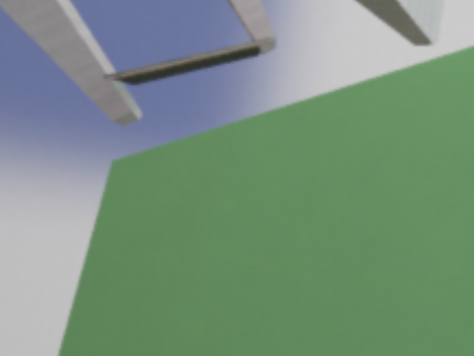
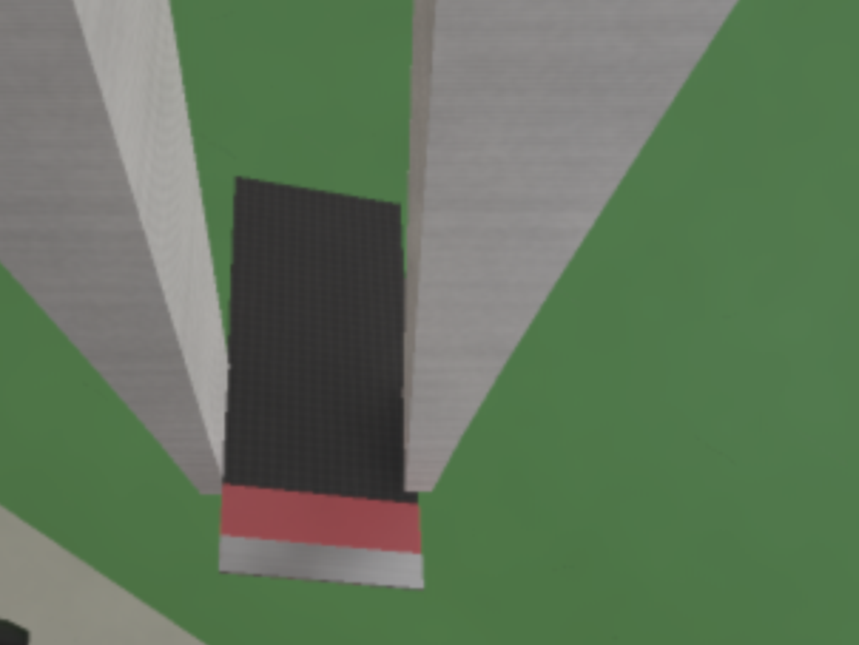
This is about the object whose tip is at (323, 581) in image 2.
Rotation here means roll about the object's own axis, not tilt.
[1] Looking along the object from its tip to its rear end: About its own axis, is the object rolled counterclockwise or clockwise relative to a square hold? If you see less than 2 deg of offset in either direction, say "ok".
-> clockwise
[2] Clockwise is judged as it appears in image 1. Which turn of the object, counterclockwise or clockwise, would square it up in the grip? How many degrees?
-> counterclockwise, 15 deg
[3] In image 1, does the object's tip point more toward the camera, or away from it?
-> toward
